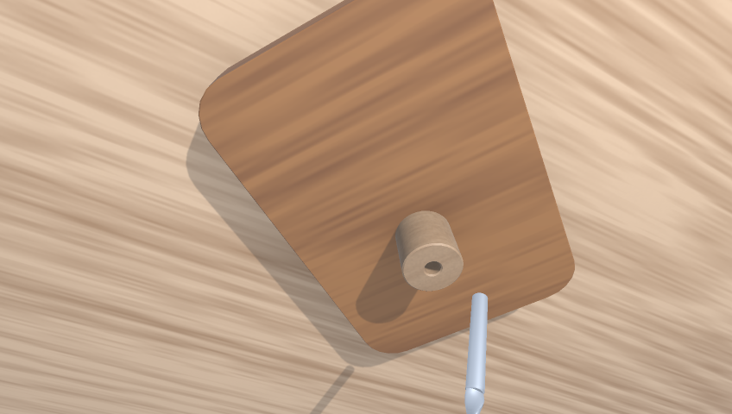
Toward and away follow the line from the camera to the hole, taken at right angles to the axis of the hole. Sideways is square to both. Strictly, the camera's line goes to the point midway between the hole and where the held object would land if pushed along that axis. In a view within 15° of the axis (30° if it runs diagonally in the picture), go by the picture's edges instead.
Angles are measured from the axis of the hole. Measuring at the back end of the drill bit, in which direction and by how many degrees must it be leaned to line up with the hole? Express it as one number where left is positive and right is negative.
-18°

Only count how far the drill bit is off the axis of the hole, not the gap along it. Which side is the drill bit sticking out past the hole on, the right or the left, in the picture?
right

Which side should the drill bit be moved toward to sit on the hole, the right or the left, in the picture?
left
